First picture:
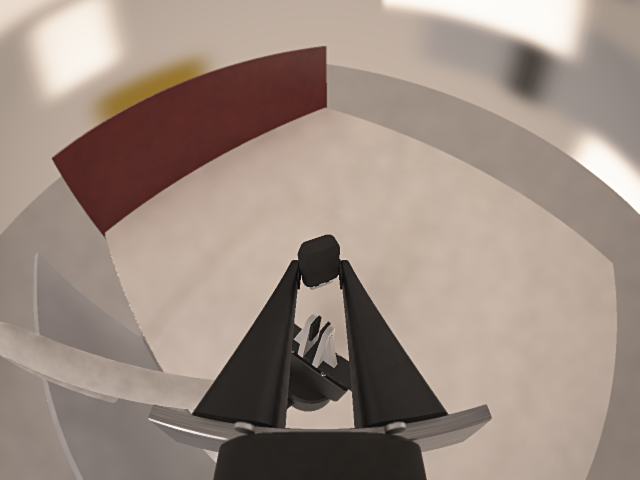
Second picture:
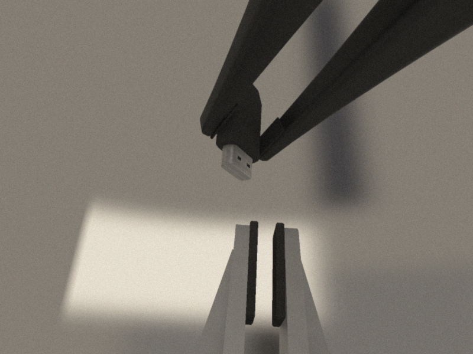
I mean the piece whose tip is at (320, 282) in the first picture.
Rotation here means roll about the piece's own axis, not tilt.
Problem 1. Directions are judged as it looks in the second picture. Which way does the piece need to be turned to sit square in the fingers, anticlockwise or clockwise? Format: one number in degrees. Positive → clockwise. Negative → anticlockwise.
-22
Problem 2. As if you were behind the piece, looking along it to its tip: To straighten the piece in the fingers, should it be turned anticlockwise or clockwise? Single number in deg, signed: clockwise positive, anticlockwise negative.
22
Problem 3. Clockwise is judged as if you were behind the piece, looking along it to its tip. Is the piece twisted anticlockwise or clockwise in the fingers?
anticlockwise
